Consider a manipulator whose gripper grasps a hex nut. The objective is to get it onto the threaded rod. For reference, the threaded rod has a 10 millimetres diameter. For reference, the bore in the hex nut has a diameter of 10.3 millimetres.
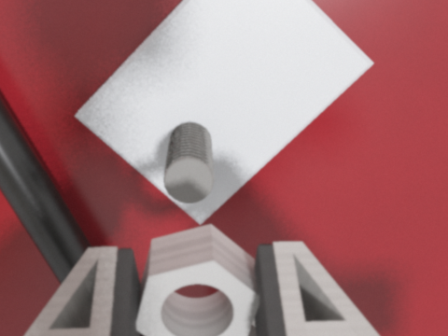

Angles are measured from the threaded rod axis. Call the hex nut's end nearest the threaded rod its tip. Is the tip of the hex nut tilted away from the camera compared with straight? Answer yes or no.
no

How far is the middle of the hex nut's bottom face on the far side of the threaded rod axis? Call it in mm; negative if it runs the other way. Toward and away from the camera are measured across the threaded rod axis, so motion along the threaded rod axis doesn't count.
+5.1
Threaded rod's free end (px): (188, 181)
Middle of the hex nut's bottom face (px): (196, 271)
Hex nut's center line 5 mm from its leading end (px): (196, 295)
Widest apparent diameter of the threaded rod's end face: 50 px
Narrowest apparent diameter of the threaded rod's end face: 45 px
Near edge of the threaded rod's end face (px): (189, 158)
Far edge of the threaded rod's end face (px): (188, 204)
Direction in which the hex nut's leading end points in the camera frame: [-0.01, -0.34, 0.94]
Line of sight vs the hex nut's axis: 40°
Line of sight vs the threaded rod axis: 26°

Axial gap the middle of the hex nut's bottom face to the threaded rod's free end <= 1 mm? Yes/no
No
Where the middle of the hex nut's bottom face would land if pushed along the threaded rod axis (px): (196, 206)
